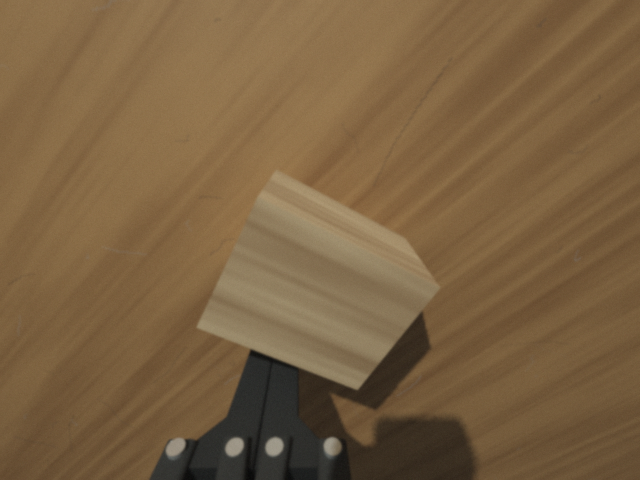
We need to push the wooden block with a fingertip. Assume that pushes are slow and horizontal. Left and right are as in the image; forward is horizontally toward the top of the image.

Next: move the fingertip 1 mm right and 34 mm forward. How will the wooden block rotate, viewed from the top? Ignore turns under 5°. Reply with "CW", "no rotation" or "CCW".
CW
